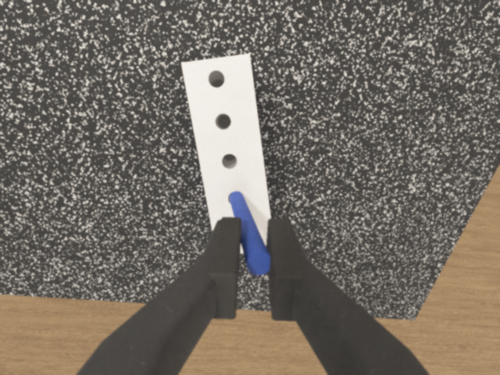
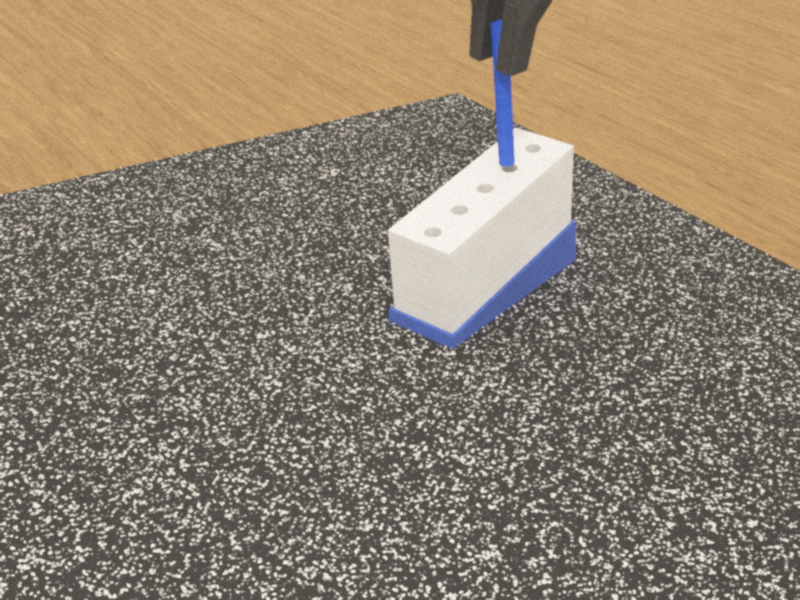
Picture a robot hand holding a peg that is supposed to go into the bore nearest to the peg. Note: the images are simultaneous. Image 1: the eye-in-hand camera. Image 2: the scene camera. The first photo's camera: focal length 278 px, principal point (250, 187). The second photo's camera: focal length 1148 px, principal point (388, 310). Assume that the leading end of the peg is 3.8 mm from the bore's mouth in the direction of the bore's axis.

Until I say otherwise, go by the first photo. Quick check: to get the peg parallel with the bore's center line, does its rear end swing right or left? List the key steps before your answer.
Tip at (236, 197)
50 mm back along its center line: (248, 232)
If it were straight, that would be at (239, 230)
The difference has a component of 8.9 px right
At about 2.47 px/mm, that's 8.9 / 2.47 = 3.6 mm
Its rear end leans asin(3.6 / 50) = 4° that way, so its tip points left
=> left
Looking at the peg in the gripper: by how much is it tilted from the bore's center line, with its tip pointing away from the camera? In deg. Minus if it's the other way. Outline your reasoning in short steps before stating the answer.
If it were straight, the peg would be seen about 16° from end-on
It's seen about 17° from end-on
Its rear end leans 17 - 16 = 1° farther from the camera, so its tip points closer to the camera
=> -1
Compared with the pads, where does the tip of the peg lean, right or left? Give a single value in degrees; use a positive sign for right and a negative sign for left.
-8
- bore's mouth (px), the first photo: (235, 198)
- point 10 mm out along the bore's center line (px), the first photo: (235, 203)
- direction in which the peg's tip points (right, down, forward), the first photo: [-0.15, -0.25, 0.96]
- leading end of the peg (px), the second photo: (506, 162)
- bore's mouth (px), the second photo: (509, 168)
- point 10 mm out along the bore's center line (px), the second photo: (509, 151)
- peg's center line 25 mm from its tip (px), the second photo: (504, 118)
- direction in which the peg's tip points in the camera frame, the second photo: [0.11, 0.81, 0.58]
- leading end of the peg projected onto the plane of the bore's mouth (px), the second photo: (506, 168)
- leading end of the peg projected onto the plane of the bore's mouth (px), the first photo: (236, 196)
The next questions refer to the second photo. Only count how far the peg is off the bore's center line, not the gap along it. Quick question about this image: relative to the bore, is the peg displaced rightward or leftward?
It's displaced leftward.
